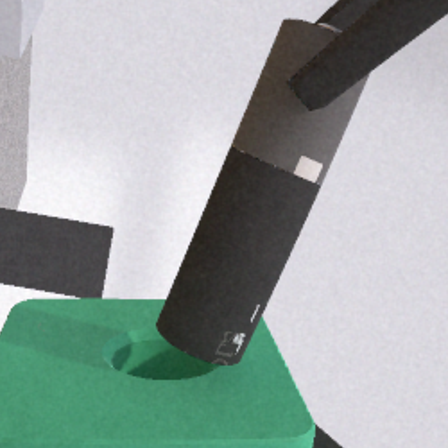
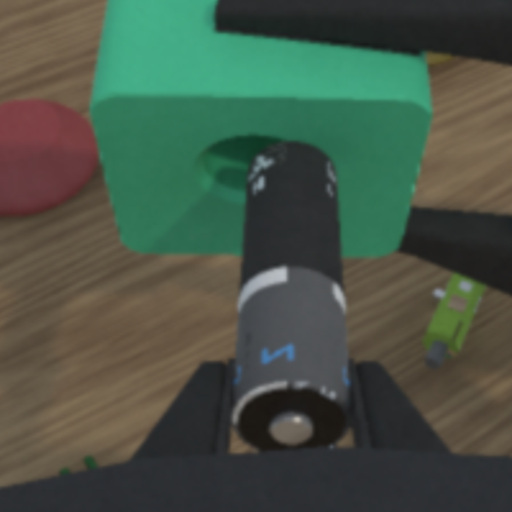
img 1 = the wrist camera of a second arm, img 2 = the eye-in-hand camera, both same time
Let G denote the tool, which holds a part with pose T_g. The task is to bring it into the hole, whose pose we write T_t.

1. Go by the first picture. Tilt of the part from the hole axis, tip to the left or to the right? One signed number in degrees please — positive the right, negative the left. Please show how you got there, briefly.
Tip at (197, 343)
50 mm back along its center line: (330, 37)
If it were straight, that would be at (211, 7)
The difference has a component of 122.1 px to the right
At about 7.13 px/mm, that's 122.1 / 7.13 = 17.1 mm
Its back end leans asin(17.1 / 50) = 20° that way, so its tip points to the left
Answer: -20

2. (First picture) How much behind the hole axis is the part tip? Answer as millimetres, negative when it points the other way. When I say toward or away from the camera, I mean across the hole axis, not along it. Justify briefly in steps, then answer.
The first picture: tip at (197, 343), hole at (163, 351)
The second picture: tip at (291, 177), hole at (255, 171)
Let g be the gap along the axis, d the offset away from the first picture's camera, and s the offset to the right in the first picture
s ≈ 5.4 mm
In the first picture it looks 1.5 mm out along the axis: 0.91 g + 0.42 d - 0.01 s = 1.5
In the second picture it looks 5.9 mm across the axis (right is positive): -1.0 d + 0.07 s = 5.9
Solving: g = 4.3 mm, d = -5.5 mm
Answer: -5.5

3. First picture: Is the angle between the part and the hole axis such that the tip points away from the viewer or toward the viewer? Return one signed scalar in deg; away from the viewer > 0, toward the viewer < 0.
-3
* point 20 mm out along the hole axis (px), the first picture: (167, 234)
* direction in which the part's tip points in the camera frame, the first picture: [-0.36, 0.87, 0.34]
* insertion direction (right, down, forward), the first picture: [-0.02, 0.92, 0.39]
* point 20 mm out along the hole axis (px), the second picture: (252, 278)
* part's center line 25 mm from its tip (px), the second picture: (291, 283)
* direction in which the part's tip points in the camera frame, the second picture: [0.01, -0.63, 0.77]
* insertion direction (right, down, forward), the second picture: [0.01, -0.86, 0.51]
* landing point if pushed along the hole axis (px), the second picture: (291, 155)
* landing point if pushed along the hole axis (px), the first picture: (196, 367)

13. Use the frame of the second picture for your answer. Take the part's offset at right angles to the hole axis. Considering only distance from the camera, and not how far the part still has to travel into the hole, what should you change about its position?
Move it farther from the camera

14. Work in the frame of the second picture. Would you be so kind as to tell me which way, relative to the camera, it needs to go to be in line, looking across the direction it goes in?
Away from the camera
